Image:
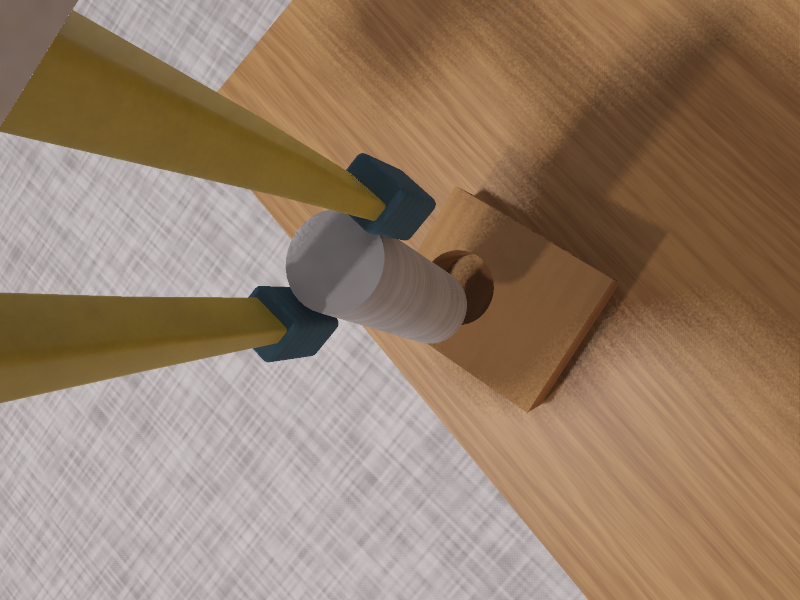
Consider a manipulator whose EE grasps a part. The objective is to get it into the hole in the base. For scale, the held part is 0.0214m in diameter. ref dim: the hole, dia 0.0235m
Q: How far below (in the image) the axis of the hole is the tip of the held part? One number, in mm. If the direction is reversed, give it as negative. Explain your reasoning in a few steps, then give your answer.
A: Tip at [430, 306], hole at [457, 287]
Gap along the axis ≈ 22.5 mm
Pushed straight in, it lands at [454, 306]
Its miss has a component of 18.9 px down in the image
Scale that way ≈ 3.2 px/mm
Offset = 18.9 / 3.2 = 5.9 mm
Answer: 5.9

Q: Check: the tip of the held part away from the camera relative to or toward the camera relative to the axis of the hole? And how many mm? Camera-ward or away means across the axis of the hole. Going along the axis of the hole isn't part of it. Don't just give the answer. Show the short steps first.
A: Tip at [430, 306], hole at [457, 287]
Gap along the axis ≈ 22.5 mm
Pushed straight in, it lands at [454, 306]
Its miss has a component of 1.7 px away from the camera
Scale that way ≈ 3.06 px/mm
Offset = 1.7 / 3.06 = 0.6 mm
Answer: away, 0.6 mm
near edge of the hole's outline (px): [493, 289]
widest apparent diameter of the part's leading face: 75 px
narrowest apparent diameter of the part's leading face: 71 px
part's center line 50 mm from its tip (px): [365, 275]
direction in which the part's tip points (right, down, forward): [0.32, 0.14, 0.94]
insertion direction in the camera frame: [0.37, 0.01, 0.93]
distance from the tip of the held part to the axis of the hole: 5.9 mm
